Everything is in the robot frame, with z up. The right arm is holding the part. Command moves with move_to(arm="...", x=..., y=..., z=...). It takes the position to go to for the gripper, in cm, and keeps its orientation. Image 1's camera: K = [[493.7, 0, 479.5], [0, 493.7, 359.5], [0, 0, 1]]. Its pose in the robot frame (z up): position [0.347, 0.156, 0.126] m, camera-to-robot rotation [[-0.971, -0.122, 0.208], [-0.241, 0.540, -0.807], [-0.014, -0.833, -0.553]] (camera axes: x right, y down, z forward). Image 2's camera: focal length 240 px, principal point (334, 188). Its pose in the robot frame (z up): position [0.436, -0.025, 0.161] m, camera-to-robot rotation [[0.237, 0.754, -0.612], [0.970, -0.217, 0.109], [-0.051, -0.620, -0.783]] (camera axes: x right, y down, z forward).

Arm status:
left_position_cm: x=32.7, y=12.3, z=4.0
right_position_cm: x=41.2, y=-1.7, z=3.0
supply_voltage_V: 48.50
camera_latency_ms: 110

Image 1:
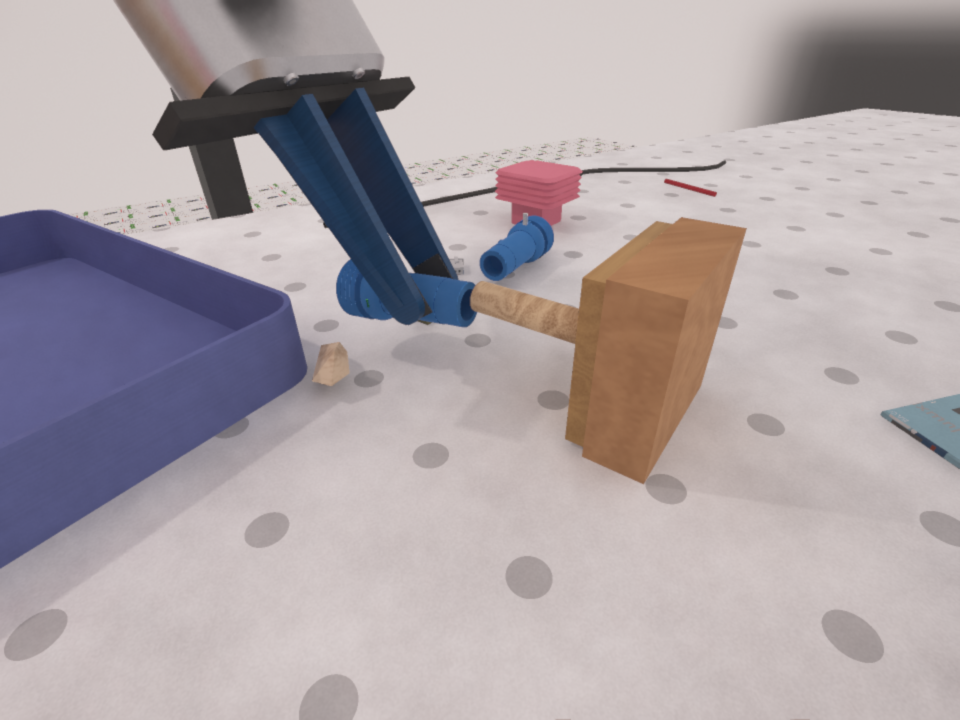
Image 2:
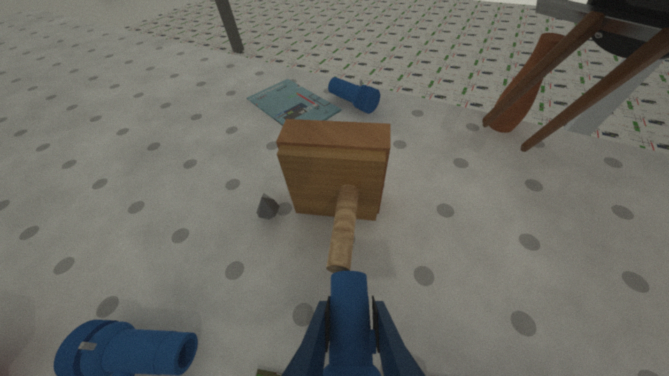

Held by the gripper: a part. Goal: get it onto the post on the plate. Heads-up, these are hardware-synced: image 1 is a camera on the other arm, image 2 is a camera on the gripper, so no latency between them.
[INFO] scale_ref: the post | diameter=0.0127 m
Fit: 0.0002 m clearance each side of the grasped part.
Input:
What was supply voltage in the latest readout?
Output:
48.50 V
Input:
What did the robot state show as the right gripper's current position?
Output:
x=41.2, y=-1.7, z=3.0
